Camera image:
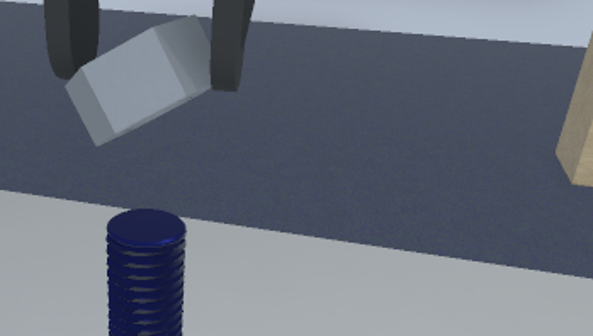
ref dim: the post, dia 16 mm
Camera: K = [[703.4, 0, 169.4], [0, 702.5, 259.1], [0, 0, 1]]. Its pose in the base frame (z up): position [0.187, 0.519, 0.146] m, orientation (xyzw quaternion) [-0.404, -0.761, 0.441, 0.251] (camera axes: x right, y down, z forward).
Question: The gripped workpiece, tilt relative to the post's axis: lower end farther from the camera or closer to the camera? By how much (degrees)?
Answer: 19.5° closer
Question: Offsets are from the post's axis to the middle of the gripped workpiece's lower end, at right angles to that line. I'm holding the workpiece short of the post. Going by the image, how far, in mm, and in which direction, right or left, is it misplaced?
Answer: 2 mm, right
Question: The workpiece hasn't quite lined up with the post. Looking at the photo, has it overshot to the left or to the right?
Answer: It has overshot to the right.
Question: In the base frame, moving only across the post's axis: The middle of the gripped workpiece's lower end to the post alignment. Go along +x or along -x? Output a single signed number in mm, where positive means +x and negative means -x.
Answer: 14
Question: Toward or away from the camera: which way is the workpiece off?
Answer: Away from the camera
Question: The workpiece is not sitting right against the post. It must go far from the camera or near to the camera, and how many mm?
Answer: Near to the camera, by 15 mm.
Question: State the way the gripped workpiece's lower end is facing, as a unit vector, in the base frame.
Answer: [-0.02, 0.56, -0.83]
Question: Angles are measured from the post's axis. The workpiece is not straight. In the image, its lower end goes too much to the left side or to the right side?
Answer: right
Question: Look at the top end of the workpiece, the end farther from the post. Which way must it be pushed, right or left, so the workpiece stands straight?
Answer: Right
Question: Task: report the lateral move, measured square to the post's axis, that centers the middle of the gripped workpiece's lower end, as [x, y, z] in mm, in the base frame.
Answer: [14.1, 6.6, 0.0]
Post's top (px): (146, 224)
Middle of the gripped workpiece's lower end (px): (160, 113)
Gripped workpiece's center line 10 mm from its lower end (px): (137, 67)
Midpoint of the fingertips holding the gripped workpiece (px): (150, 81)
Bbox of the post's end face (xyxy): [108, 208, 183, 241]
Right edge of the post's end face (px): (183, 225)
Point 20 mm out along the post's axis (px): (147, 124)
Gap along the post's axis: 17 mm
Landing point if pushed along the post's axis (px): (158, 192)
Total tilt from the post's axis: 33.8°
